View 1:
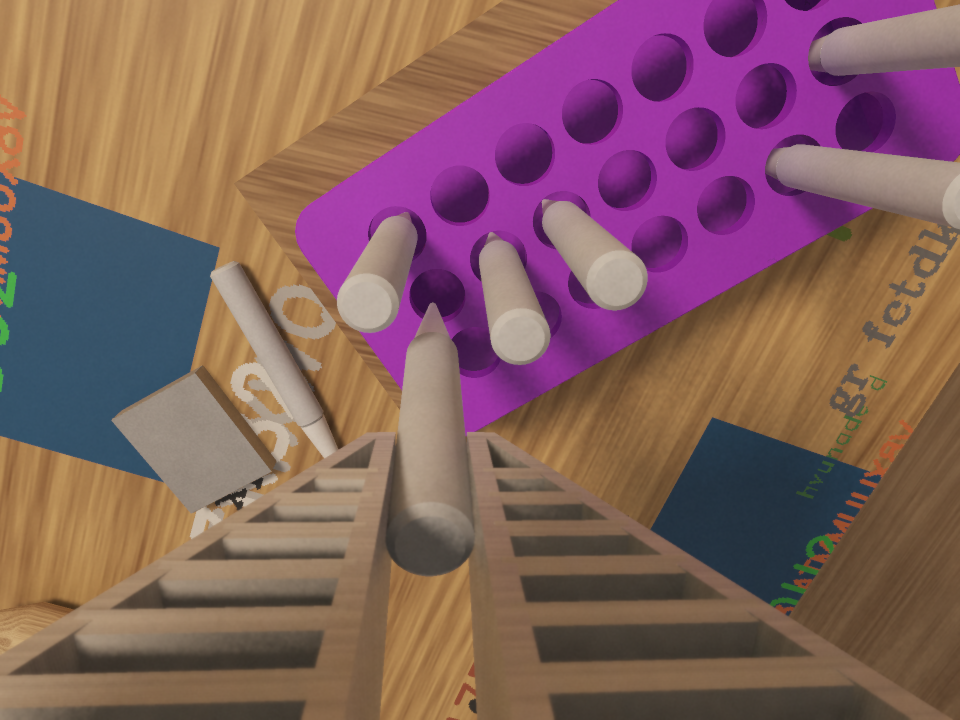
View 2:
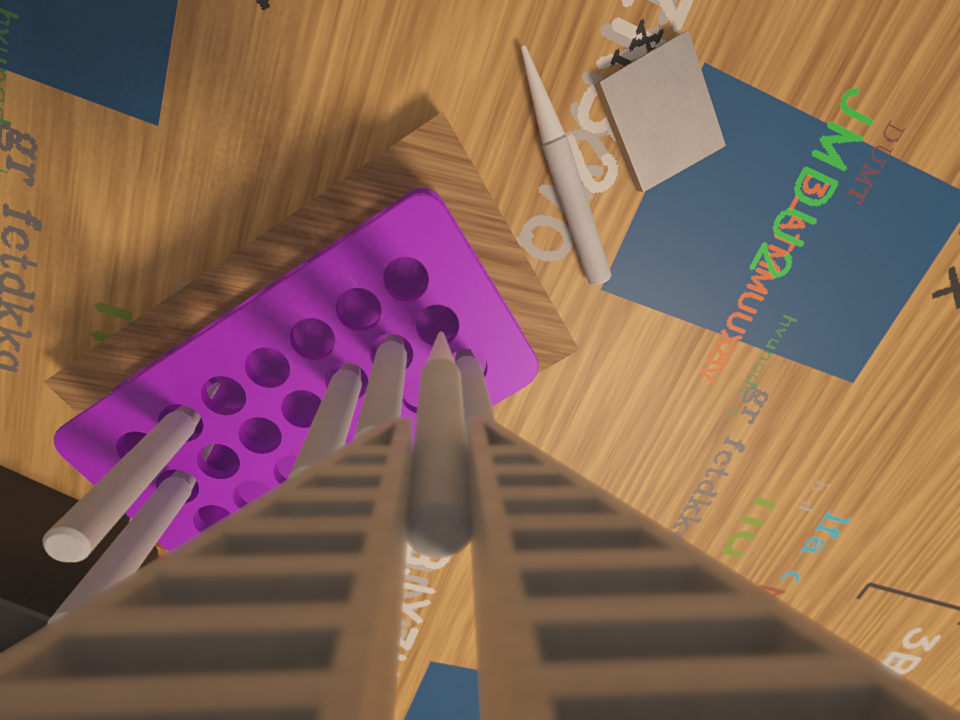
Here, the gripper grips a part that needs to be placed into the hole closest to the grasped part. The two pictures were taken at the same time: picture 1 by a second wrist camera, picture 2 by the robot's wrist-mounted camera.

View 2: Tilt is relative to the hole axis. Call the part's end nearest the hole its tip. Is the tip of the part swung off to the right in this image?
Yes.
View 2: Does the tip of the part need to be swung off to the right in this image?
No.
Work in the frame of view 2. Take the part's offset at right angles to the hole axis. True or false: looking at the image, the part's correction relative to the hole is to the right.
False
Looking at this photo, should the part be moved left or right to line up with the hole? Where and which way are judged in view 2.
It should be moved left.
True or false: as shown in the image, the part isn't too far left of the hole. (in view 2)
True
